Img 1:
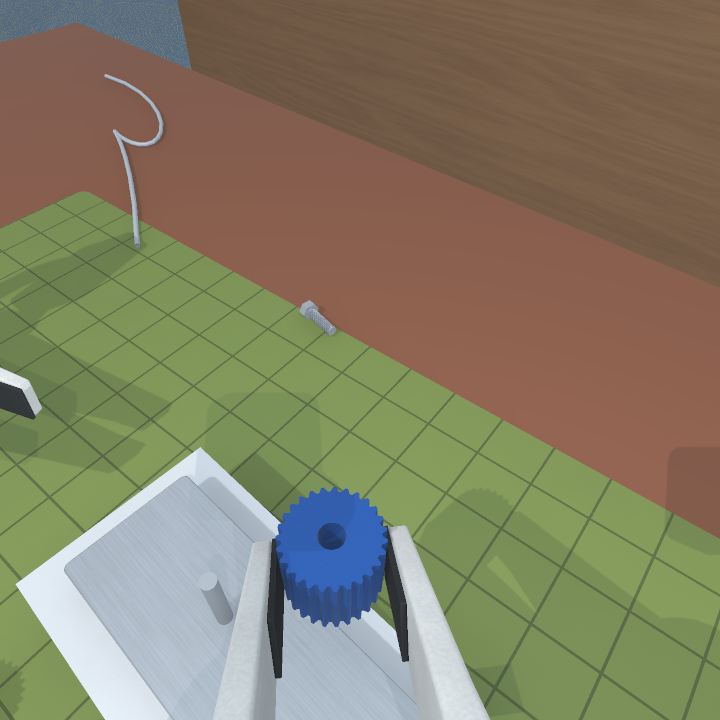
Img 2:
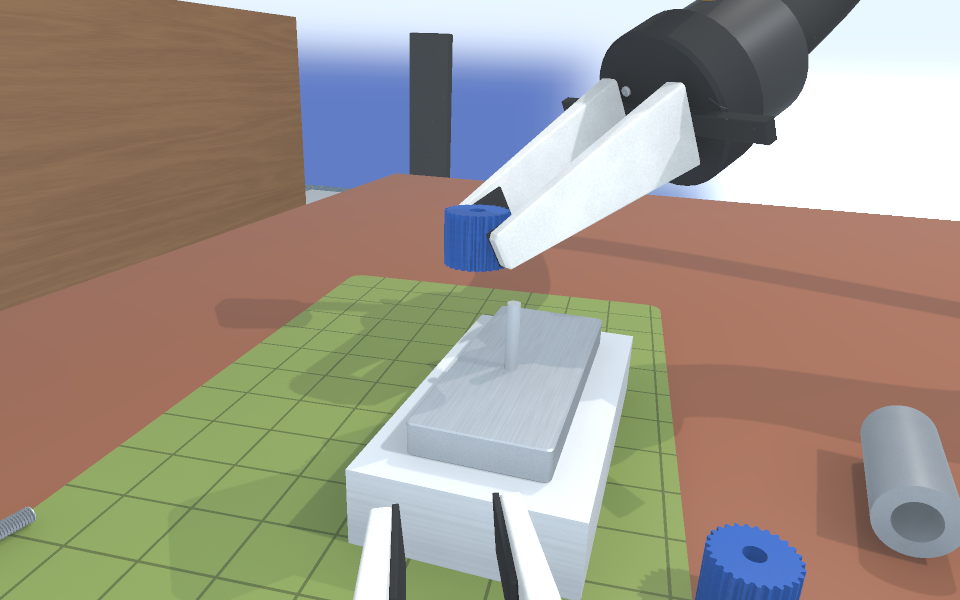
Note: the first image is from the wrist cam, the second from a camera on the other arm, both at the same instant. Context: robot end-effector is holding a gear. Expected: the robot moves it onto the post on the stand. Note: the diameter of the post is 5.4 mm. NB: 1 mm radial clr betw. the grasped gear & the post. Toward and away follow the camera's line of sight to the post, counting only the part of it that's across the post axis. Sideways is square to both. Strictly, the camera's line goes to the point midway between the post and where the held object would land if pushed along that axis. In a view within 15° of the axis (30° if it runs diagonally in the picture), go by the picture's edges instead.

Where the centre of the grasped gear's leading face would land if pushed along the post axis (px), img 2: (475, 276)
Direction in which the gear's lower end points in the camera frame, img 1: [-0.02, 0.69, 0.72]
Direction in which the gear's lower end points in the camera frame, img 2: [-0.02, 0.95, 0.32]
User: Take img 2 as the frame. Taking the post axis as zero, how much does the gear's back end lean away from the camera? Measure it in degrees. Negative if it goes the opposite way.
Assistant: 1
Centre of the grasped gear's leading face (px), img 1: (333, 574)
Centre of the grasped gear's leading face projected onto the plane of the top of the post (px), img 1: (333, 583)
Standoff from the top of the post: 5.8 mm
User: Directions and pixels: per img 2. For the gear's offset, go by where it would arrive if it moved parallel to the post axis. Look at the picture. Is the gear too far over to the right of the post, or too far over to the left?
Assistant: left
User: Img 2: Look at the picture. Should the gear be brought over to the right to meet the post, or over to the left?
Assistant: right
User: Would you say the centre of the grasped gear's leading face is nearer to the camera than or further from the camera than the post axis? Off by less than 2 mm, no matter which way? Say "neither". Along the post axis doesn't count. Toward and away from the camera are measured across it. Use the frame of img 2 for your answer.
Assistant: Further
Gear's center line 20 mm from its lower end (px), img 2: (477, 217)
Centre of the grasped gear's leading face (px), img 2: (476, 263)
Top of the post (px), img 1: (207, 581)
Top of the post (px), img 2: (514, 303)
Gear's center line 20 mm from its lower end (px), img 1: (332, 542)
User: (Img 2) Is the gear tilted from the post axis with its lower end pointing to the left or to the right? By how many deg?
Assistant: Right, 1°
